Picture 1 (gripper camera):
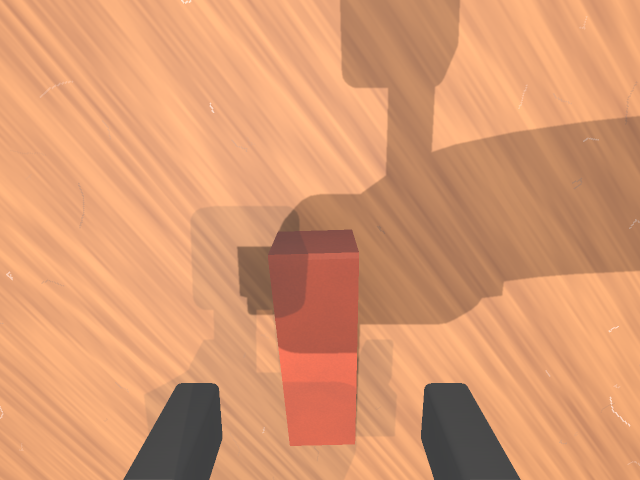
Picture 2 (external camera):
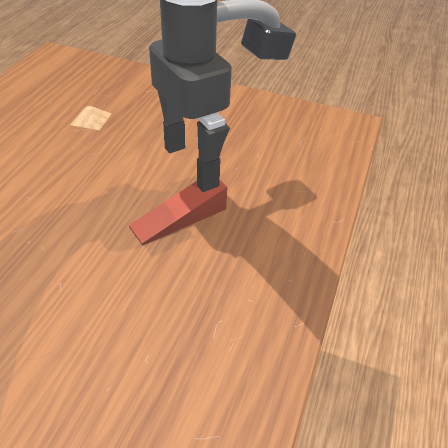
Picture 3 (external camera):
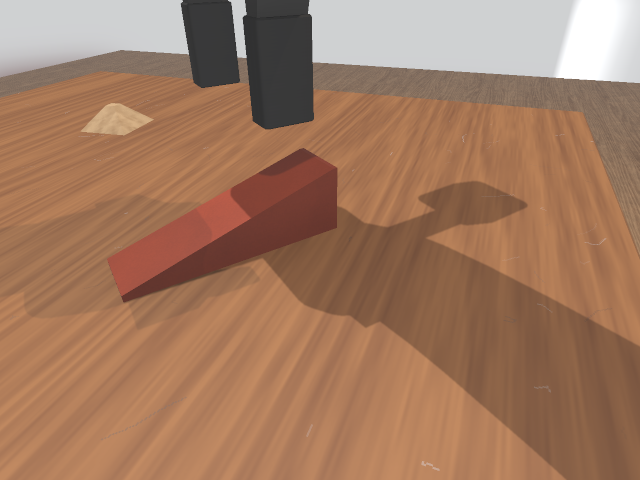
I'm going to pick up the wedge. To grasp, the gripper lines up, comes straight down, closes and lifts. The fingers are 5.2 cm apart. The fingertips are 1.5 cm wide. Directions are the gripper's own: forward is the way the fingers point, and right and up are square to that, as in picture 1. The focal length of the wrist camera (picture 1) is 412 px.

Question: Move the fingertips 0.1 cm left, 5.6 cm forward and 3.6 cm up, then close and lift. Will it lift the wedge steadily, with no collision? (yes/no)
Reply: yes
